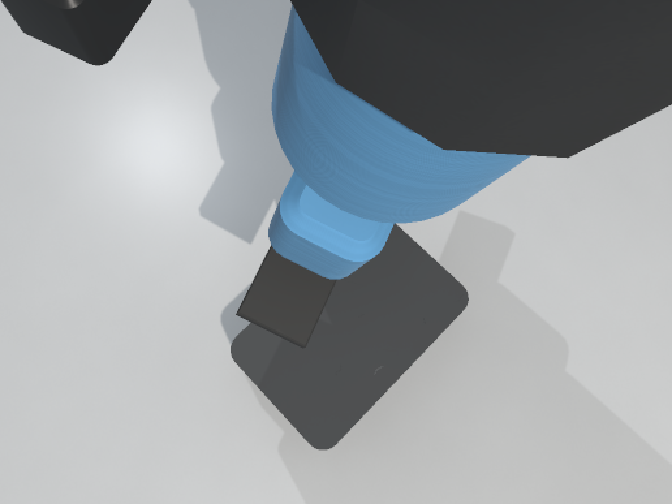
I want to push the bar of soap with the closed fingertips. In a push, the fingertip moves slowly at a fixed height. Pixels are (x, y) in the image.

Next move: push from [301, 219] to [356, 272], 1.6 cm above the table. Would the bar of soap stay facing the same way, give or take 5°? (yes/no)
no
